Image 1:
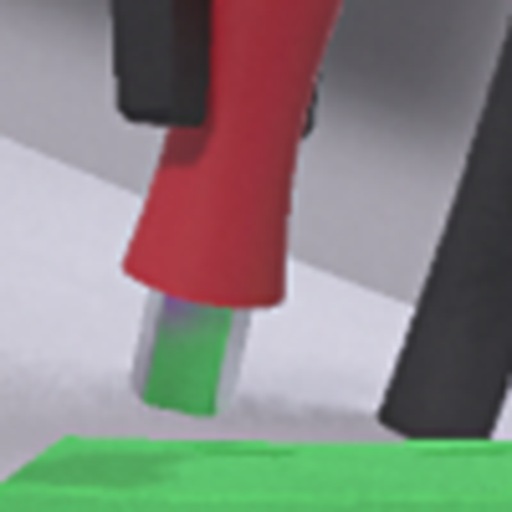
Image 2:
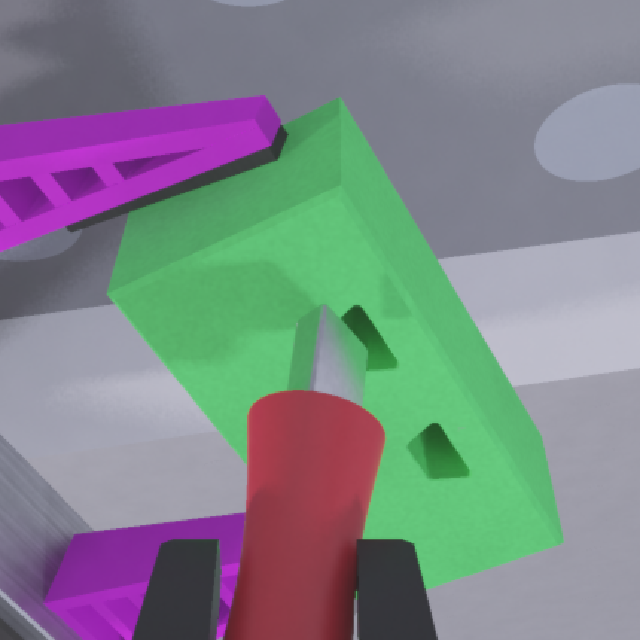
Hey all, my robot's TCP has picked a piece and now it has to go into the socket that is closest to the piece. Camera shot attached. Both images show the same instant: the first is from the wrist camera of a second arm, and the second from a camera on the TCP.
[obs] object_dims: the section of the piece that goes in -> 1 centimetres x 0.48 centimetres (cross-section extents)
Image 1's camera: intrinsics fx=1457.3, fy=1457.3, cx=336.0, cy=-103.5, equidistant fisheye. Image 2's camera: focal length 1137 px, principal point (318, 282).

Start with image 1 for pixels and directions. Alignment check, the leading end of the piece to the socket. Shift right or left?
right
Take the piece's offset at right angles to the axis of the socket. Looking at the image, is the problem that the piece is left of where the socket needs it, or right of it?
It's left of it.
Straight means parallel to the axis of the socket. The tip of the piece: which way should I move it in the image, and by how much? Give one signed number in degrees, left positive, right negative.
-11°
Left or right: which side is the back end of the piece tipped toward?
Right
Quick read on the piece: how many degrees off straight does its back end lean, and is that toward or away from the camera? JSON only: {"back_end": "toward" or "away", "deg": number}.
{"back_end": "toward", "deg": 14}
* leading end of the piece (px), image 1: (177, 403)
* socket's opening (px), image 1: (248, 452)
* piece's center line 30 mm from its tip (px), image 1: (242, 94)
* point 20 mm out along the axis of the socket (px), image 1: (248, 240)
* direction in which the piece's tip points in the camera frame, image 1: [-0.21, 0.98, 0.01]
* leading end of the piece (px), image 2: (329, 331)
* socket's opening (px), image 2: (360, 344)
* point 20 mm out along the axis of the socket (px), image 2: (363, 470)
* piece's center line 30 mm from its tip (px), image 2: (295, 597)
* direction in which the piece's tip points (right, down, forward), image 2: [0.11, -0.80, 0.60]
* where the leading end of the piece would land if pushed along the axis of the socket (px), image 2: (329, 305)
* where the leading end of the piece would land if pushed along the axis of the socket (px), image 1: (177, 451)
